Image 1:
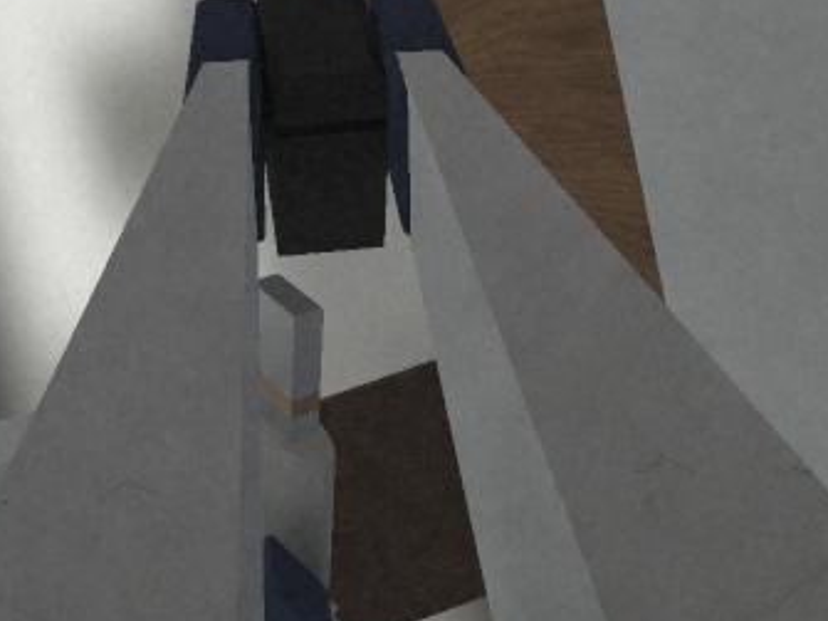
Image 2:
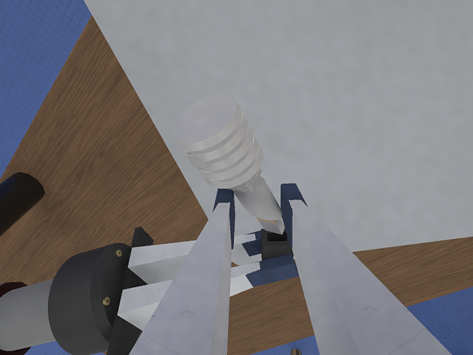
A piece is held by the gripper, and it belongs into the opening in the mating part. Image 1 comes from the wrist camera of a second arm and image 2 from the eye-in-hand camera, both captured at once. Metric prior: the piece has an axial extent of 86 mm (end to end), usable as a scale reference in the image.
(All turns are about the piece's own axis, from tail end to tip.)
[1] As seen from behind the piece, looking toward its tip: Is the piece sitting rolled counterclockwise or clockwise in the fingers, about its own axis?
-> clockwise

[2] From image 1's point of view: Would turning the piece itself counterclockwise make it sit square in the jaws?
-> no

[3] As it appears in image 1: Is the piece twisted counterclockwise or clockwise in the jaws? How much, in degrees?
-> counterclockwise, 27°

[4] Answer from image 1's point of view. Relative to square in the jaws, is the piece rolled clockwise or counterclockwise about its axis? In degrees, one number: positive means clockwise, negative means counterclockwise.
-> -27
